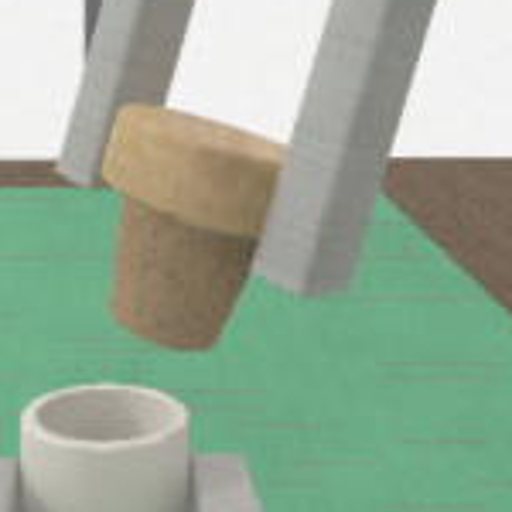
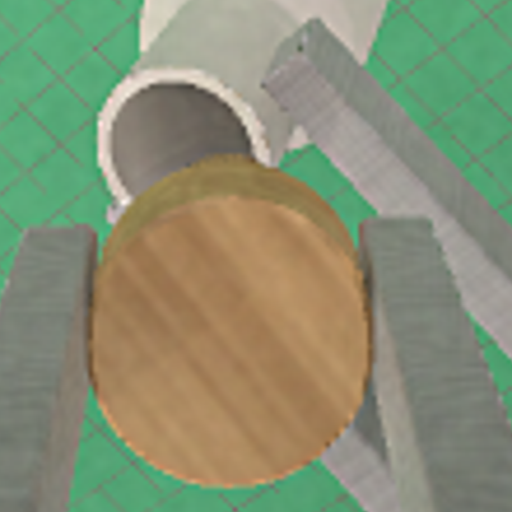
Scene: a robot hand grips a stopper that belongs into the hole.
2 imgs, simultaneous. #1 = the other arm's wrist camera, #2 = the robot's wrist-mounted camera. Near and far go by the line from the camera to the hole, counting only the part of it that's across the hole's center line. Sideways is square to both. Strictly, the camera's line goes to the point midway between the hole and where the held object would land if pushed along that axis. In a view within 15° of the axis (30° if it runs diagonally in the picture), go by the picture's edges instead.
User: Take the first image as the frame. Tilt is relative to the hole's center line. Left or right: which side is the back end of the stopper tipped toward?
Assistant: Right
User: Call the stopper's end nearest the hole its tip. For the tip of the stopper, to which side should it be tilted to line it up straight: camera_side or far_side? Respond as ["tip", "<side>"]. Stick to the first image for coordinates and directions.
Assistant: ["tip", "camera_side"]
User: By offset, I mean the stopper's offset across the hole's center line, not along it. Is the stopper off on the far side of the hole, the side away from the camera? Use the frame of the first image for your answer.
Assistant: No
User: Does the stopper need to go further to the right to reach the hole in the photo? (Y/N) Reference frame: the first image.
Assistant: N
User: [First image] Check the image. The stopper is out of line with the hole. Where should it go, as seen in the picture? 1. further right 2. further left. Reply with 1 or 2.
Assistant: 2
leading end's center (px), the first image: [161, 324]
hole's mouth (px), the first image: [104, 412]
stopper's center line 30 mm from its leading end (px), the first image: [205, 174]
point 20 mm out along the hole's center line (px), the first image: [103, 311]
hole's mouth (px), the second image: [181, 154]
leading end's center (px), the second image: [227, 217]
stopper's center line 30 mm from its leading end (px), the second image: [229, 313]
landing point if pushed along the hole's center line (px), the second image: [257, 157]
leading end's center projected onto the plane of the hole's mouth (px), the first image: [163, 430]
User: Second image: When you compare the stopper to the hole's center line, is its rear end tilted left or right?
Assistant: right
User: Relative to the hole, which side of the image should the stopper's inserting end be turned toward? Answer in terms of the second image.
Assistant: Right
